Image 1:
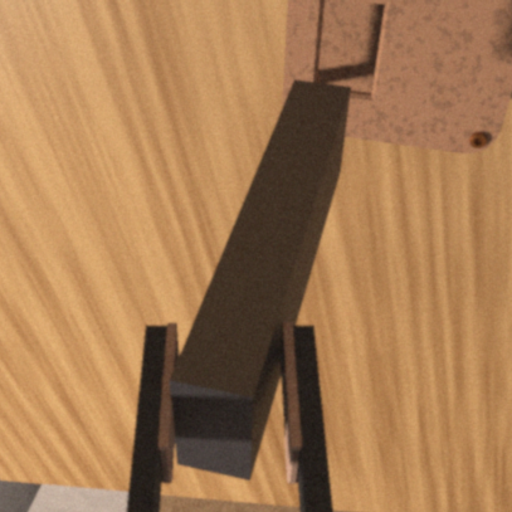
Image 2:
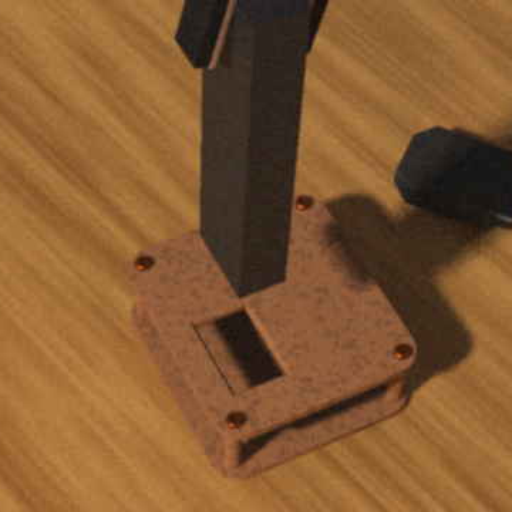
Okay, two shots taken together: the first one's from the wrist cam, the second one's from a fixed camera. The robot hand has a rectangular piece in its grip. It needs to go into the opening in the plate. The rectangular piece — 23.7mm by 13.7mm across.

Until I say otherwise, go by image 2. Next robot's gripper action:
It's lined up and straight, so slide it straight in.
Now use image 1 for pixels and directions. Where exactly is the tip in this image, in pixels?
[318, 127]
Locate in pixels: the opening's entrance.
[348, 50]
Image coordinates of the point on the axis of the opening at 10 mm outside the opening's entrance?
[342, 67]
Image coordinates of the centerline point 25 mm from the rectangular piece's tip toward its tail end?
[298, 186]
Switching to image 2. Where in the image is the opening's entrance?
[240, 347]
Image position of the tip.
[242, 257]
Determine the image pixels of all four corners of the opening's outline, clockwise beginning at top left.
[194, 323], [245, 303], [287, 371], [235, 392]
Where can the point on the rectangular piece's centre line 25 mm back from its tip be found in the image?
[245, 197]
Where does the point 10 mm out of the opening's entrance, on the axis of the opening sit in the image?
[241, 327]
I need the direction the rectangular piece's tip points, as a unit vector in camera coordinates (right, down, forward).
[-0.03, 0.52, 0.85]
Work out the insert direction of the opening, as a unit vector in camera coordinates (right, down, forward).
[-0.03, 0.52, 0.85]
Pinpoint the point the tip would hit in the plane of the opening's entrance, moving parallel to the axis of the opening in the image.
[236, 347]
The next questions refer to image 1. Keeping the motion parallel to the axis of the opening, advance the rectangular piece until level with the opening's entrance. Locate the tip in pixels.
[345, 48]
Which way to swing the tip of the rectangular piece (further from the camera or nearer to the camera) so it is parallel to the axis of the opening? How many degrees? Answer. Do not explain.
0 degrees
